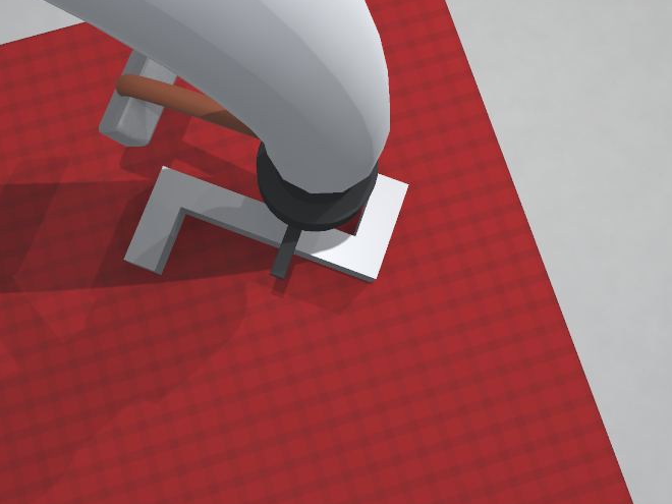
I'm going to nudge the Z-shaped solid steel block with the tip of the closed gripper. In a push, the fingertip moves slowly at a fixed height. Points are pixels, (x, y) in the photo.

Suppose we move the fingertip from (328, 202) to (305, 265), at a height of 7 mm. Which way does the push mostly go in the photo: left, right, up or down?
down

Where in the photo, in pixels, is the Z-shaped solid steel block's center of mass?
(268, 224)

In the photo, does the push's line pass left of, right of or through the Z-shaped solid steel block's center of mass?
Right of it

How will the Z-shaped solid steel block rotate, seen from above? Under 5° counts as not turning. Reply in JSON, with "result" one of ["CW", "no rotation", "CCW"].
{"result": "CW"}
